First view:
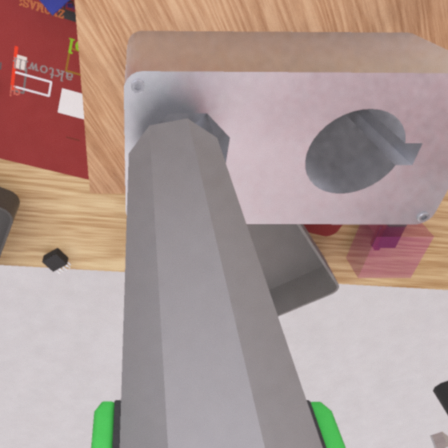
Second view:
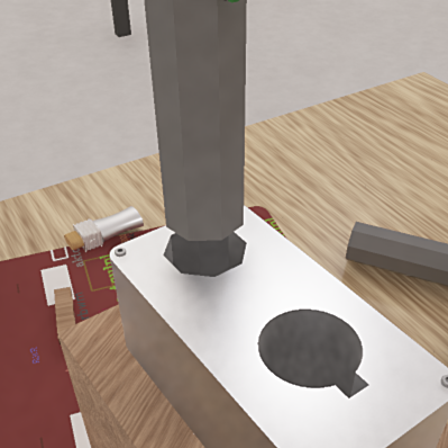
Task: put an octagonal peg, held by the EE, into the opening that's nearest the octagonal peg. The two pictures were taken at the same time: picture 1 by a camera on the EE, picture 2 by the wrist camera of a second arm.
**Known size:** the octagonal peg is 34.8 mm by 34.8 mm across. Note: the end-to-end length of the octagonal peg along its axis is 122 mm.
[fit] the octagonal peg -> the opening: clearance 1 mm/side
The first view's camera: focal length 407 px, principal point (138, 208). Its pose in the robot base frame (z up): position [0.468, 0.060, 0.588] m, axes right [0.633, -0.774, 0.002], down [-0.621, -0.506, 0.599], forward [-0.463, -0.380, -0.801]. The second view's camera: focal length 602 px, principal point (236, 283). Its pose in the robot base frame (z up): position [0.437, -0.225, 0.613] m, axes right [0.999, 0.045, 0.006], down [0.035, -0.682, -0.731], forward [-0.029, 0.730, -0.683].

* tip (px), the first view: (174, 161)
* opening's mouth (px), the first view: (184, 153)
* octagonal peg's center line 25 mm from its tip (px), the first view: (180, 197)
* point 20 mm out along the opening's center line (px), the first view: (189, 178)
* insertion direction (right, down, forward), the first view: [0.00, -0.60, 0.80]
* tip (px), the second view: (204, 216)
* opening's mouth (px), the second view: (205, 248)
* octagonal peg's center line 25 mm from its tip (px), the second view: (202, 169)
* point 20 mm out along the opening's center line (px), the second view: (204, 214)
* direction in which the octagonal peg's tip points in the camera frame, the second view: [0.00, 0.73, 0.69]
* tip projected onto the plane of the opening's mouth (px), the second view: (205, 239)
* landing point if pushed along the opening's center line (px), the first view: (172, 145)
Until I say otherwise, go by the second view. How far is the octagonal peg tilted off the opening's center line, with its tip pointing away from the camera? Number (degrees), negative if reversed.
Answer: 0
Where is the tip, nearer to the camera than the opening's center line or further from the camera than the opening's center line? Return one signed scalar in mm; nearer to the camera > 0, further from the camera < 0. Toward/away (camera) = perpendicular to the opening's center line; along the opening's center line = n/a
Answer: -7
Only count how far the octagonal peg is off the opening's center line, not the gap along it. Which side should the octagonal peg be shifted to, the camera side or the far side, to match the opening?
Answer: The camera side, 7 mm.
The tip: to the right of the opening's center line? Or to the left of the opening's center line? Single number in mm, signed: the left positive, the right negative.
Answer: 0
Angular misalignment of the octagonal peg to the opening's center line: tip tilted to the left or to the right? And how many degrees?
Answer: 0°
